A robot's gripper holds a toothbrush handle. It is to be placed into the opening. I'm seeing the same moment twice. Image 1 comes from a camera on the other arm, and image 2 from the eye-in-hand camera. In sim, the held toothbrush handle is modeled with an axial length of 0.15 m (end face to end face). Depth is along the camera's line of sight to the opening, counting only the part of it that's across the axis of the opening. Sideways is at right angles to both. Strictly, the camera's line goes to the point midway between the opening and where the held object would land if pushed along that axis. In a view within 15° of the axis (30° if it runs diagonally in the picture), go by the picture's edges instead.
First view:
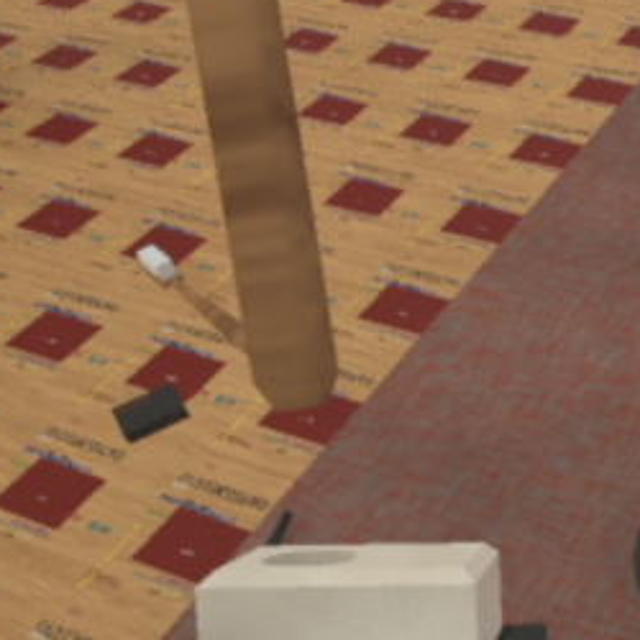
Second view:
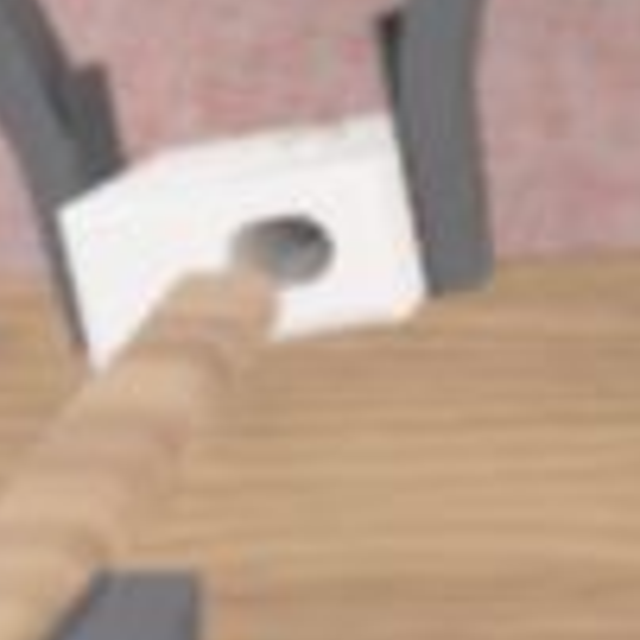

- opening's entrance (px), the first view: [310, 558]
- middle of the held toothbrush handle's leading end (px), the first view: [301, 408]
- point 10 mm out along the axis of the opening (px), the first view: [306, 484]
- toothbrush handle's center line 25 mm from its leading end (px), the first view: [269, 217]
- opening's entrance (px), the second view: [279, 252]
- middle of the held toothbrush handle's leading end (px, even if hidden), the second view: [230, 294]
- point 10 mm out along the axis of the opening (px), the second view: [255, 273]
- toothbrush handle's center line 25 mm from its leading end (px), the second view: [187, 354]
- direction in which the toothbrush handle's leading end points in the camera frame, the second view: [-0.04, -0.15, 0.99]
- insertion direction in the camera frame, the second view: [0.07, -0.17, 0.98]
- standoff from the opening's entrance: 2.02 cm
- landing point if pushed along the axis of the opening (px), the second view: [279, 252]
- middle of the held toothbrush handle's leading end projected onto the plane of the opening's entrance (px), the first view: [310, 558]
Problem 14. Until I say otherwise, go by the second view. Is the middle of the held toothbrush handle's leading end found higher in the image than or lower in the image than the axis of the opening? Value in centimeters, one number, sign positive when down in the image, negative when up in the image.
-0.01
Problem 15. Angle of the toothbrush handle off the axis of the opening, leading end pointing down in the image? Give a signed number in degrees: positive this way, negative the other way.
1
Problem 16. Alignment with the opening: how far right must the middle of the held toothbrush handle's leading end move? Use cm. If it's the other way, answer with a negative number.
0.00
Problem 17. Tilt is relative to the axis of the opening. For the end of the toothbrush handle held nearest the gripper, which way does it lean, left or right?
right
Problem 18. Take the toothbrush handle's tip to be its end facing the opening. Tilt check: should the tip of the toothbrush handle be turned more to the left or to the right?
right
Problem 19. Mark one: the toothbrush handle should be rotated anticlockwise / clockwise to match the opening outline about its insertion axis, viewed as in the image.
anticlockwise
